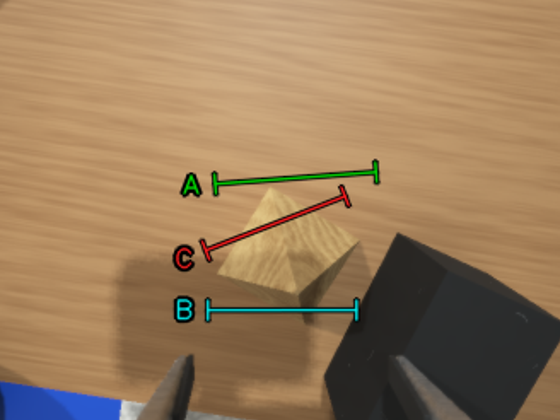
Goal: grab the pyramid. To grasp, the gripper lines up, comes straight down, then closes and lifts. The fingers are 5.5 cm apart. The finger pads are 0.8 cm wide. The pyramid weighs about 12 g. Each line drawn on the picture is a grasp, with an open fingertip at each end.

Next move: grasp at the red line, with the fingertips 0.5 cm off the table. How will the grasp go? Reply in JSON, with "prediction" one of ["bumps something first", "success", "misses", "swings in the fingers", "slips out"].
{"prediction": "slips out"}
